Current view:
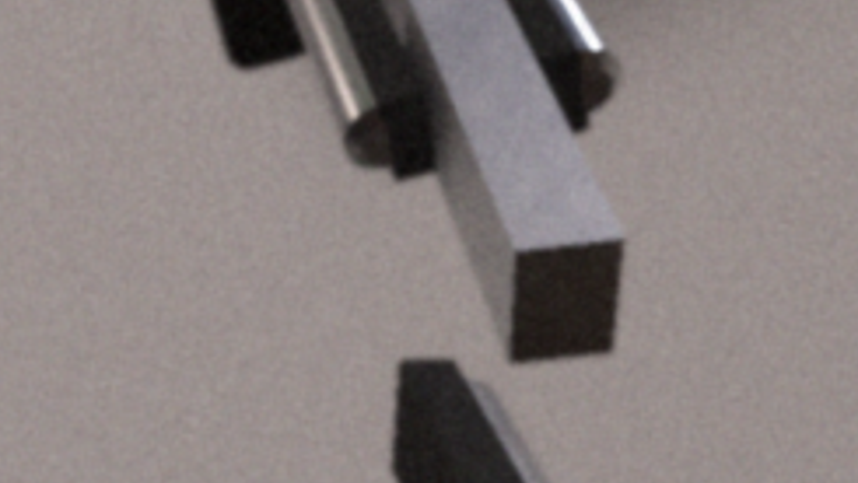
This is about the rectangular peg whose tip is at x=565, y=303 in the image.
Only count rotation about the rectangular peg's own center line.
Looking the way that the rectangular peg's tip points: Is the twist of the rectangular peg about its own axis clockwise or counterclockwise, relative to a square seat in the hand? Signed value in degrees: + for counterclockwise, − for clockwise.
+10
